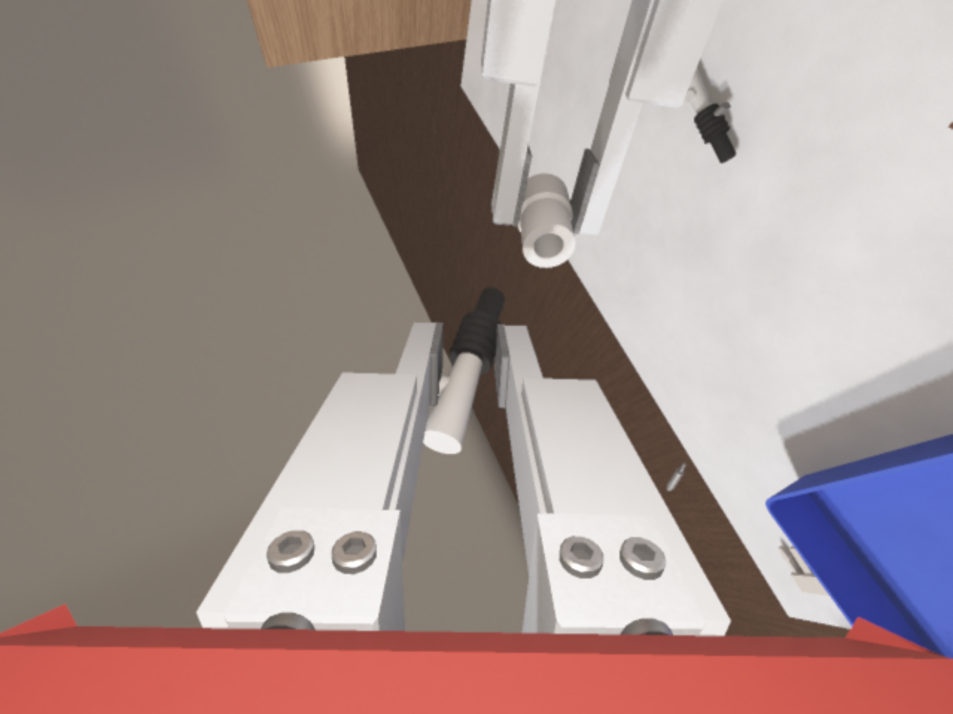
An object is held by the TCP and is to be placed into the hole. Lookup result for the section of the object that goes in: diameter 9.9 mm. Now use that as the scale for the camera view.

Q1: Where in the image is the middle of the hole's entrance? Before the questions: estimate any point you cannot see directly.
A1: [548, 246]

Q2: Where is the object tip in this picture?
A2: [493, 296]

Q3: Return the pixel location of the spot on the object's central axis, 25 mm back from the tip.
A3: [476, 343]

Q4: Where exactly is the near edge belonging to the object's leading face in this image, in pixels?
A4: [491, 287]

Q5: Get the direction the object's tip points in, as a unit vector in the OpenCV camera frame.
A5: [0.26, -0.75, 0.61]

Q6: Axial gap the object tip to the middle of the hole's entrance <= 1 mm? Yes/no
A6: no

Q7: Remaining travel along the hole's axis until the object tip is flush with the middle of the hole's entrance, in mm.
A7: 11.1 mm

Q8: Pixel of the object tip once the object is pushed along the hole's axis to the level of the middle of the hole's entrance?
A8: [492, 277]

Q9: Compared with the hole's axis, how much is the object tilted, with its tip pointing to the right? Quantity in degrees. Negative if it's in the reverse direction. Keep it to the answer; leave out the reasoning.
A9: 14.5

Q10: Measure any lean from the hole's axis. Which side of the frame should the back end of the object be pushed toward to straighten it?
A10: Right

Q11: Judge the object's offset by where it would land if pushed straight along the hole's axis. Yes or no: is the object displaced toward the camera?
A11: No

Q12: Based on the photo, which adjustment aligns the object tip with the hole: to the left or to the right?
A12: right
